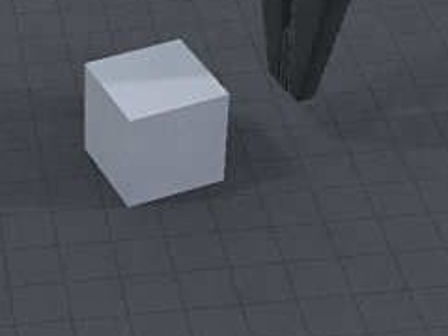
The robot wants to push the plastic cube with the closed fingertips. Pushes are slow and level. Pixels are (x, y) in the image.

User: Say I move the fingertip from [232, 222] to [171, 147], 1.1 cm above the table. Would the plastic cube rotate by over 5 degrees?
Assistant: No
